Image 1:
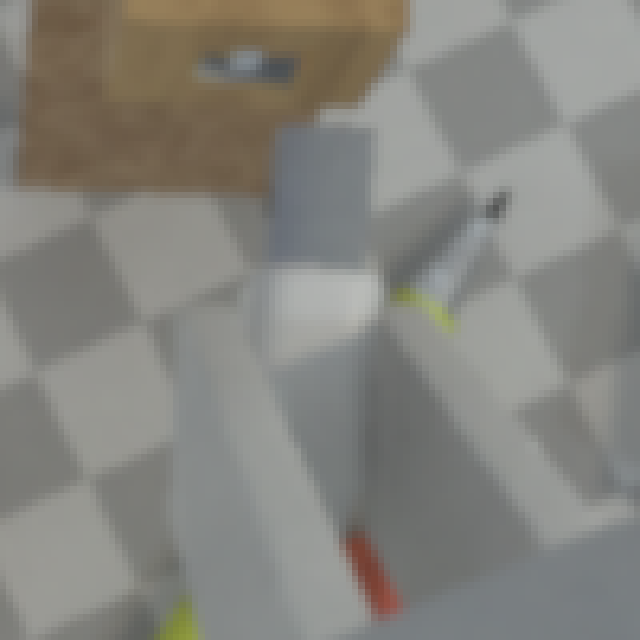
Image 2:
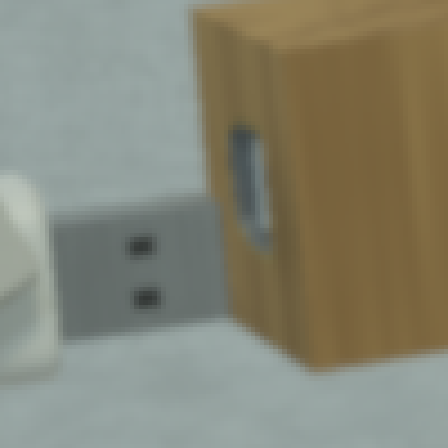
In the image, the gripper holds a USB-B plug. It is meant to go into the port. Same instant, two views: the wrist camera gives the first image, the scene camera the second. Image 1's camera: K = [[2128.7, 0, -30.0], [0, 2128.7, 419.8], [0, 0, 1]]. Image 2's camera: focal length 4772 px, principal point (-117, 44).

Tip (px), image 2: (215, 249)
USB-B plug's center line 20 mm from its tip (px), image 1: (301, 381)
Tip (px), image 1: (321, 136)
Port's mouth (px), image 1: (247, 68)
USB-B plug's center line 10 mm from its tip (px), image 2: (70, 271)
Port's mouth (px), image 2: (249, 186)
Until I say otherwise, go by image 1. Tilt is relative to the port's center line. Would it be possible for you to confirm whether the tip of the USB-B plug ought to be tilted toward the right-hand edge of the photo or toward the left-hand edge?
It ought to be tilted toward the left-hand edge.
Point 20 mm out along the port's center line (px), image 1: (243, 315)
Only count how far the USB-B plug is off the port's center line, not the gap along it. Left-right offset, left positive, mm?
-5.9 mm
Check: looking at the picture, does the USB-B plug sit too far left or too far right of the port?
Too far right
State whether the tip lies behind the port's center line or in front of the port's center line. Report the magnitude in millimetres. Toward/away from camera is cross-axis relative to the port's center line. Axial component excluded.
Behind, 3.4 mm
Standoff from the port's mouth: 4.7 mm
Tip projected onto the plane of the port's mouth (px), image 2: (281, 239)
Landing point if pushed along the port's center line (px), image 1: (322, 79)
